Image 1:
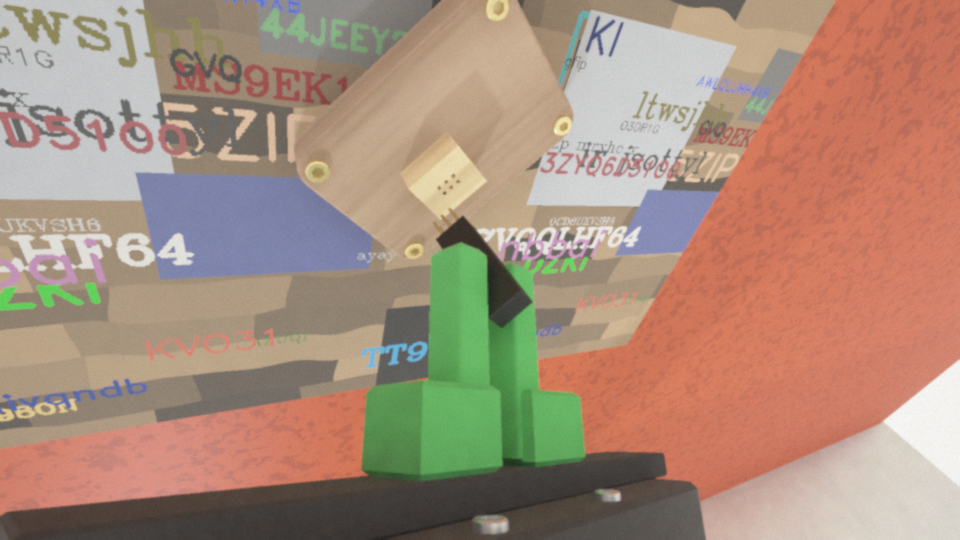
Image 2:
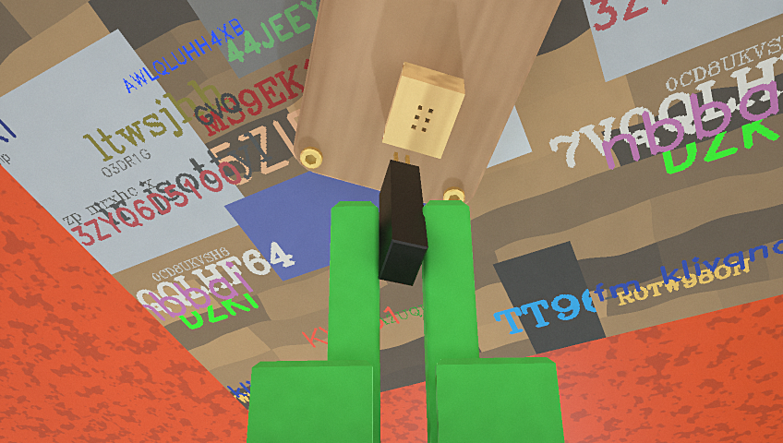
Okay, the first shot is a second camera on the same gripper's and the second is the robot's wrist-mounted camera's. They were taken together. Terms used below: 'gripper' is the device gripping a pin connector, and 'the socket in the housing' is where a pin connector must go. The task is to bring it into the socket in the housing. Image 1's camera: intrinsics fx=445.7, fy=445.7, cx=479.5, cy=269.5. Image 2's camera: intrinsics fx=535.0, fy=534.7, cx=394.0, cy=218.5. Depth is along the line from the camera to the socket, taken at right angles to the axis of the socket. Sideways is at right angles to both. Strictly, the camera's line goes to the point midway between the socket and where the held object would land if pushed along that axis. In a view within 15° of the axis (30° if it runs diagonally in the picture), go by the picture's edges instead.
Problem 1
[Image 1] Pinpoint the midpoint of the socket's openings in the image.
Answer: (449, 184)

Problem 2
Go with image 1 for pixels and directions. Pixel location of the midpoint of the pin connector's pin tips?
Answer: (444, 218)

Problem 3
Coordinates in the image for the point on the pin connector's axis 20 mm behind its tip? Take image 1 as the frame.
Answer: (480, 267)

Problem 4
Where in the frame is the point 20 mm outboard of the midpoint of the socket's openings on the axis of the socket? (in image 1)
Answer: (475, 224)

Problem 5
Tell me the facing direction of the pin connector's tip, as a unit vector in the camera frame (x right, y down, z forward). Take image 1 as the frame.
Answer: [-0.45, -0.62, 0.64]

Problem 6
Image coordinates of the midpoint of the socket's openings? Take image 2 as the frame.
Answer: (422, 119)

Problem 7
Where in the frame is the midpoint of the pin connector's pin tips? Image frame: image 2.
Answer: (398, 165)

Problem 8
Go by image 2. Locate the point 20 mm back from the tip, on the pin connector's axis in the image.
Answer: (400, 217)

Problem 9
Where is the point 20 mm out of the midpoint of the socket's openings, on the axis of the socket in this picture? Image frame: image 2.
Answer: (418, 161)

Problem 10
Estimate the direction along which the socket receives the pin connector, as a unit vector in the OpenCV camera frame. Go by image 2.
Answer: [0.07, -0.58, 0.81]

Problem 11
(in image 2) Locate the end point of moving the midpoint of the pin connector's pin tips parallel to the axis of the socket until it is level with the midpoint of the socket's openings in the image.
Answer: (402, 134)

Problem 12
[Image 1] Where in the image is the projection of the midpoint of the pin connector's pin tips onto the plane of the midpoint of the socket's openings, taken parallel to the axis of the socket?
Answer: (427, 189)

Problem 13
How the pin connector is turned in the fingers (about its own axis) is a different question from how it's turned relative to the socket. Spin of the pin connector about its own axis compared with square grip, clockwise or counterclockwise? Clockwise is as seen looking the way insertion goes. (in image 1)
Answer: clockwise

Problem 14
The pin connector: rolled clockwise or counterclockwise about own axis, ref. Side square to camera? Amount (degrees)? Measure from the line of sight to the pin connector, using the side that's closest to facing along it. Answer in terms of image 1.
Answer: 8 deg counterclockwise

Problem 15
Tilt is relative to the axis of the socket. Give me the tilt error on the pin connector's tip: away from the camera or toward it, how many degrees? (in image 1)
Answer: Toward the camera, 4°

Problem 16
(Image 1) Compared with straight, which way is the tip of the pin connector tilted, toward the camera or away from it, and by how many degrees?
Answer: Toward the camera, 4°

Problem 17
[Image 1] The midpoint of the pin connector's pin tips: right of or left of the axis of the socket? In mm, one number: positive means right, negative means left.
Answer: -5.6

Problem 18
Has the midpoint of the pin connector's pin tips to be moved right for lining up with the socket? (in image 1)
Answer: yes

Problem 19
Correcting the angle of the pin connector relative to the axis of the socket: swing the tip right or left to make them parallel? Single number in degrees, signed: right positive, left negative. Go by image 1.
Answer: +3

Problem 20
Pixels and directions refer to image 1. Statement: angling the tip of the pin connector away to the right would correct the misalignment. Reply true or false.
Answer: true
